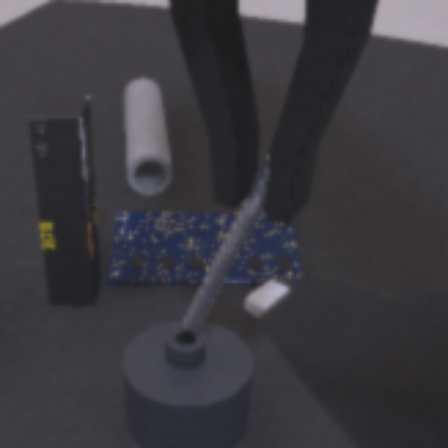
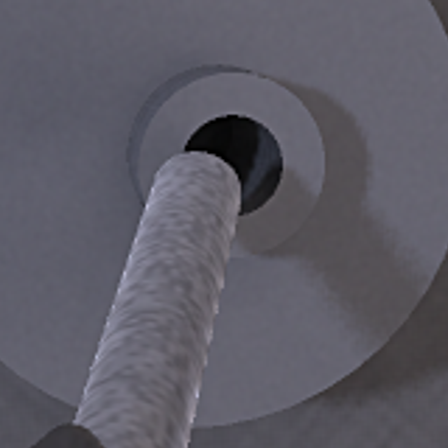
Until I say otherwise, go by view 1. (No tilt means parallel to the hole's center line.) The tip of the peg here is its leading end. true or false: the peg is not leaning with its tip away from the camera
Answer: false
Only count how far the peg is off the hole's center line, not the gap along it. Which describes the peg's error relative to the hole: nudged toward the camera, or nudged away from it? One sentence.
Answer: It's nudged toward the camera.
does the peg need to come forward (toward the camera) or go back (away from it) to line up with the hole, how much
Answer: back, 3 mm
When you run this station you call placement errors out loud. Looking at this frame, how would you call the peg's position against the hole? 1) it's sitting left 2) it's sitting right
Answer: 2
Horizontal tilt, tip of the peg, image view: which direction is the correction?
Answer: Right
